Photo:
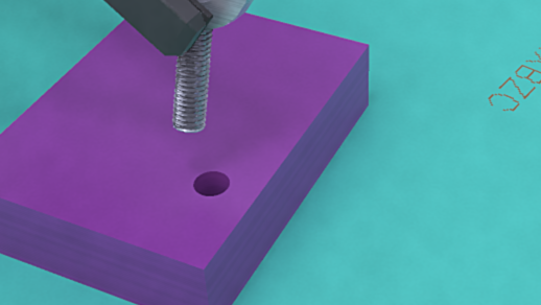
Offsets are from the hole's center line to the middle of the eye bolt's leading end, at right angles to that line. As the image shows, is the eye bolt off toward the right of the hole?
No
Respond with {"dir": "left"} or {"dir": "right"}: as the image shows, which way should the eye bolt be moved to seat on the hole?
{"dir": "right"}
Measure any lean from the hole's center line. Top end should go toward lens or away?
toward
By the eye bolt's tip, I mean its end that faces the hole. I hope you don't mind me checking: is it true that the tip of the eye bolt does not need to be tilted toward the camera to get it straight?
Yes
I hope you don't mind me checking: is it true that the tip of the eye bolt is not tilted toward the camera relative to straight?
No
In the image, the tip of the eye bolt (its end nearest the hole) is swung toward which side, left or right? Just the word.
left
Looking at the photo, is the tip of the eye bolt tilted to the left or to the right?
To the left.
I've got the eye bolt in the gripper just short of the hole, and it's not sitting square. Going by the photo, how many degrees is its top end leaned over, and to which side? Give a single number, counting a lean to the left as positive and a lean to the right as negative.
-11°
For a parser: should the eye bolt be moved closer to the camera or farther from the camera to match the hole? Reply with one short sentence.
It should be moved closer to the camera.
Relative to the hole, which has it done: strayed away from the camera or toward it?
away
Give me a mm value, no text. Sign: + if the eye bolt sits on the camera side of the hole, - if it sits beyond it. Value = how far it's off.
-3.2
